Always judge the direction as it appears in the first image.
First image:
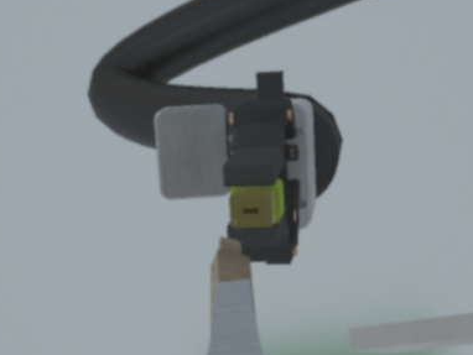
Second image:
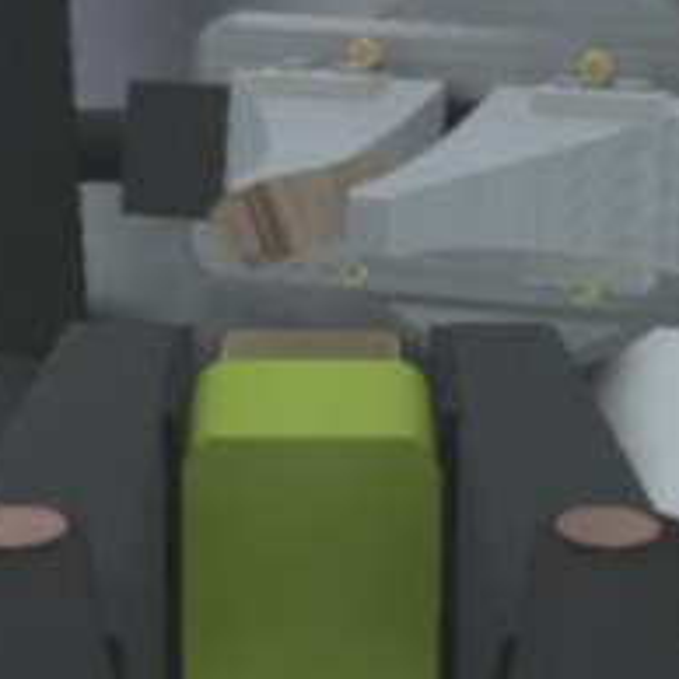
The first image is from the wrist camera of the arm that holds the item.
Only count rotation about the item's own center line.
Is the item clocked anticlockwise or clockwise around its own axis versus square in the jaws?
clockwise
